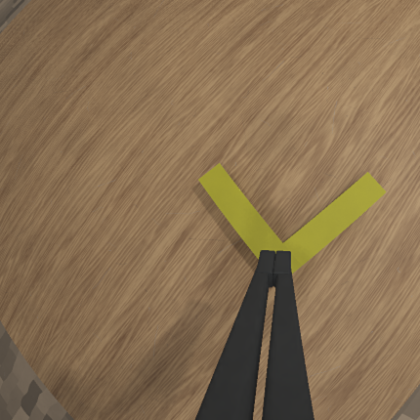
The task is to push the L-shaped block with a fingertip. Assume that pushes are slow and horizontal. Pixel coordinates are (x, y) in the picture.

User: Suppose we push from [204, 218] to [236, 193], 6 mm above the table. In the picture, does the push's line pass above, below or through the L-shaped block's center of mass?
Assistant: Above it

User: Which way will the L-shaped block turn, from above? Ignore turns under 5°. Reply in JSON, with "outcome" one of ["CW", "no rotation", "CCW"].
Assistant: {"outcome": "CW"}
